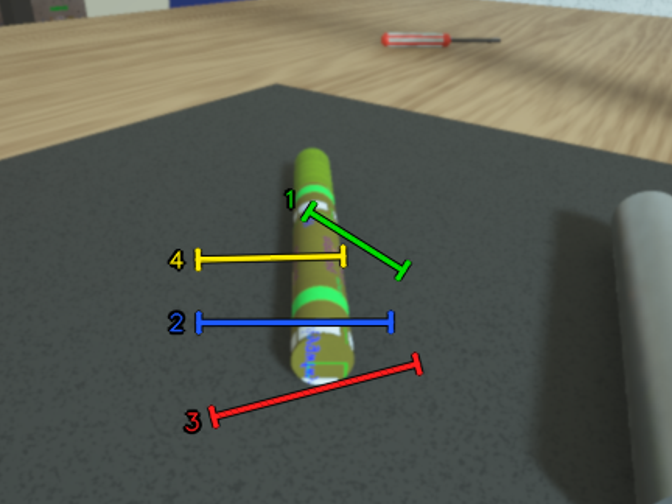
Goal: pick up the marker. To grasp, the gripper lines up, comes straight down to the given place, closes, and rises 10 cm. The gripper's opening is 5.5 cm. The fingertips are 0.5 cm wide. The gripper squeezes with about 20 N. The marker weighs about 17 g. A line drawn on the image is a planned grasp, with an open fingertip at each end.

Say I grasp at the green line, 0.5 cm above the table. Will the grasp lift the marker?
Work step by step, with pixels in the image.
Open fingertips: (308, 211) and (403, 270)
Way in: a finger hits the marker at (313, 185).
Answer: No.
